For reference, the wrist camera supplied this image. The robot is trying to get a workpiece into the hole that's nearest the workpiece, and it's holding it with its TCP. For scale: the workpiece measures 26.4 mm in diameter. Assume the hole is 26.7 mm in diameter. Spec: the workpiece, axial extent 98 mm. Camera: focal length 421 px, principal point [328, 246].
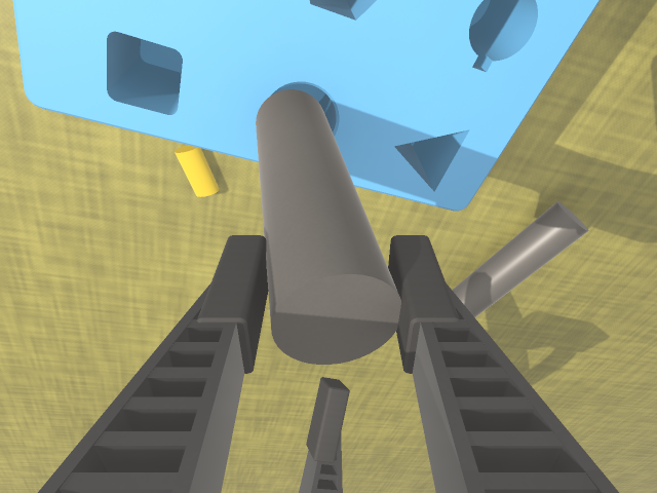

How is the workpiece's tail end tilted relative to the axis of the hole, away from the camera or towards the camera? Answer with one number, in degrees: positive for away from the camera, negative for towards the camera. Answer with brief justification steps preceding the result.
Tip at [291, 124]
50 mm back along its center line: [307, 194]
If it were straight, that would be at [291, 199]
The difference has a component of 4.0 px towards the camera
At about 2.93 px/mm, that's 4.0 / 2.93 = 1.4 mm
Its tail end leans asin(1.4 / 50) = 2° that way, so its tip points away from the camera
So: -2

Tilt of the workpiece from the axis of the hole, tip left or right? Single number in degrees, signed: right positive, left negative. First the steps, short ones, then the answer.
Tip at [291, 124]
50 mm back along its center line: [307, 194]
If it were straight, that would be at [291, 199]
The difference has a component of 16.3 px right
At about 3.5 px/mm, that's 16.3 / 3.5 = 4.7 mm
Its tail end leans asin(4.7 / 50) = 5° that way, so its tip points left
So: -5
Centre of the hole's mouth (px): [301, 120]
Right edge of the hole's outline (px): [336, 120]
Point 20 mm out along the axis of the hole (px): [302, 144]
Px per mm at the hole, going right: 2.6
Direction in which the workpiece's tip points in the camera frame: [-0.16, -0.62, 0.77]
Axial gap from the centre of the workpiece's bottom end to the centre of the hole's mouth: 1.4 mm
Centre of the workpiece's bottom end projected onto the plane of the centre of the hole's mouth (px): [291, 123]
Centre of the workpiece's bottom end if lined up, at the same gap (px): [301, 121]
